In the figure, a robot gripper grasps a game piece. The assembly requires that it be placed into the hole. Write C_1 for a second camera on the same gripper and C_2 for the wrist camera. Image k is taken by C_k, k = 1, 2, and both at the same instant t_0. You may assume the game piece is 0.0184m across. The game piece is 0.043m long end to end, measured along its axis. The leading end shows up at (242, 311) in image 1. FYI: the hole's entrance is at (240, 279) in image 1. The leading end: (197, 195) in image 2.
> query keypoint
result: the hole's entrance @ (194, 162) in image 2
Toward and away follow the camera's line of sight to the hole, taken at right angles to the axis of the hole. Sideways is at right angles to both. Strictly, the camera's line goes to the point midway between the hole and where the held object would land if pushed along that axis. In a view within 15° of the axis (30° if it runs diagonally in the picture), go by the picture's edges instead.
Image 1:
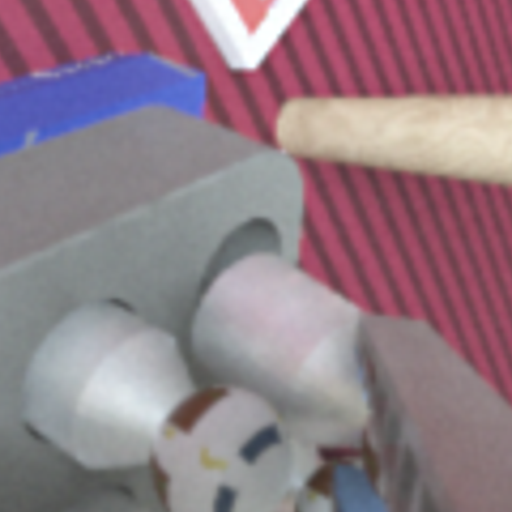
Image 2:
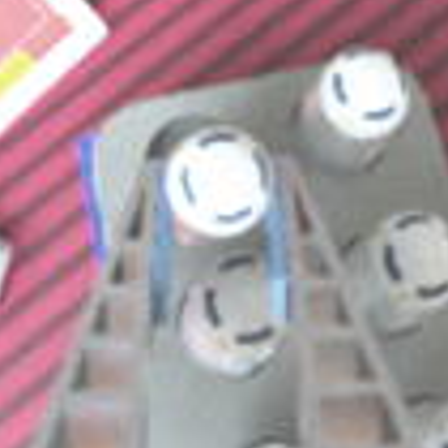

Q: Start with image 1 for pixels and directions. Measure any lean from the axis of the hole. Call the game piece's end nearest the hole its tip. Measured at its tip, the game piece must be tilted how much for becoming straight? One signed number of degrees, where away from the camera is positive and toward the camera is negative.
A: -7°
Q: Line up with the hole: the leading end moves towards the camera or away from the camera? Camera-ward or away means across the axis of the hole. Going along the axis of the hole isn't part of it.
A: Away
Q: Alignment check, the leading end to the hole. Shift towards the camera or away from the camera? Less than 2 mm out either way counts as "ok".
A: Away
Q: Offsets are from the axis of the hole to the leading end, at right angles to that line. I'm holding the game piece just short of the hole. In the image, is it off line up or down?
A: down
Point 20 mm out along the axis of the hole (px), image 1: (348, 333)
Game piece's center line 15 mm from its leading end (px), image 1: (314, 364)
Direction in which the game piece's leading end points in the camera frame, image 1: [-0.67, -0.35, 0.65]
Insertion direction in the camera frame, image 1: [-0.78, -0.31, 0.54]
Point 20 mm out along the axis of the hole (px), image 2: (200, 133)
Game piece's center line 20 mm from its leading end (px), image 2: (209, 187)
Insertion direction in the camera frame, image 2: [-0.10, 0.43, 0.89]
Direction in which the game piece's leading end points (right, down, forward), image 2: [-0.15, 0.28, 0.95]
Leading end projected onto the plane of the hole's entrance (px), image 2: (195, 204)
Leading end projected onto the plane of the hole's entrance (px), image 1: (204, 291)
